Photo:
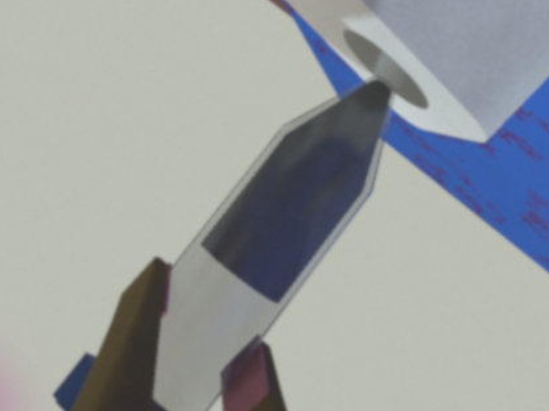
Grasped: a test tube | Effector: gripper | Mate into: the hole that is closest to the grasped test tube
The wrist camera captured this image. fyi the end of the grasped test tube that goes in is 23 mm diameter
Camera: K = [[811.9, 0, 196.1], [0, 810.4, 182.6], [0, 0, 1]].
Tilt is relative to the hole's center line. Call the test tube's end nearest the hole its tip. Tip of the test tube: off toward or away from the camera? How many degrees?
Away, 11°

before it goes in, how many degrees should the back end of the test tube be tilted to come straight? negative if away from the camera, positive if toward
-11°

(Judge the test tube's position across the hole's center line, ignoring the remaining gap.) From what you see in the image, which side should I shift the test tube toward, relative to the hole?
The left

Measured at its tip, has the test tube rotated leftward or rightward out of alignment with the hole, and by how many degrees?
Leftward, 6°

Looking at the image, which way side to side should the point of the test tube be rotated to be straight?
Right
